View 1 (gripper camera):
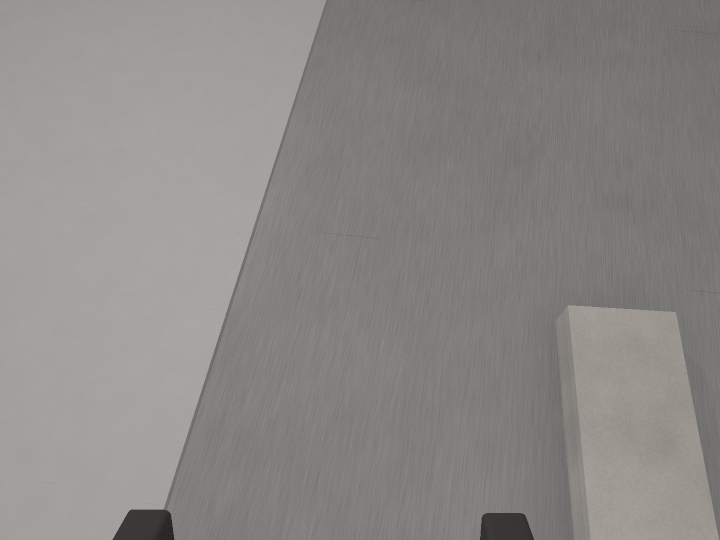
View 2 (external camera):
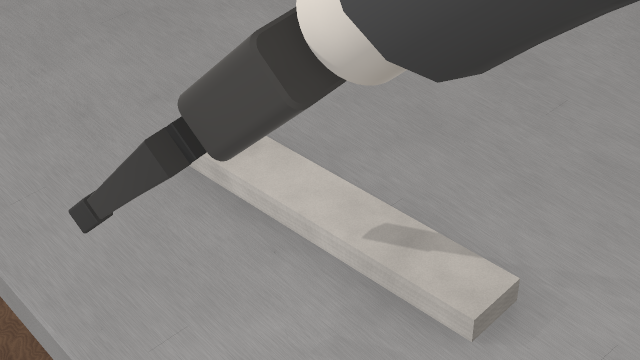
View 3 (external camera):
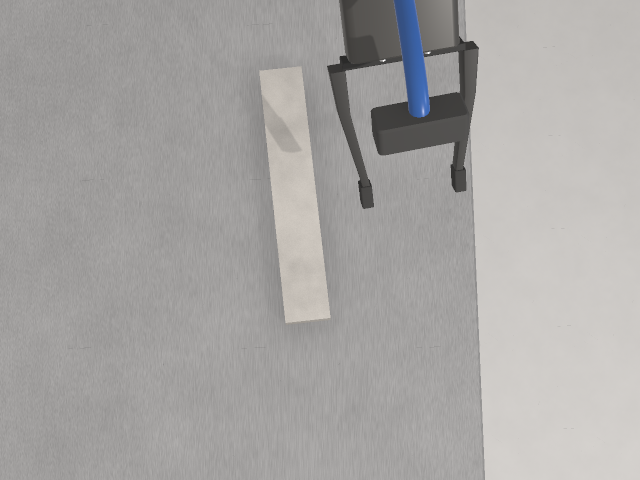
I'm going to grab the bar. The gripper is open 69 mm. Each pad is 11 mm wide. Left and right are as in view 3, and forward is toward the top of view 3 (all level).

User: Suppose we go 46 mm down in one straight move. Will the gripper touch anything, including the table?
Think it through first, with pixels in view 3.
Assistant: Path of the gripper's tip: [413, 196] to [407, 209]
Height above the table: 75 mm to 29 mm
Nothing is in the way.
Answer: No
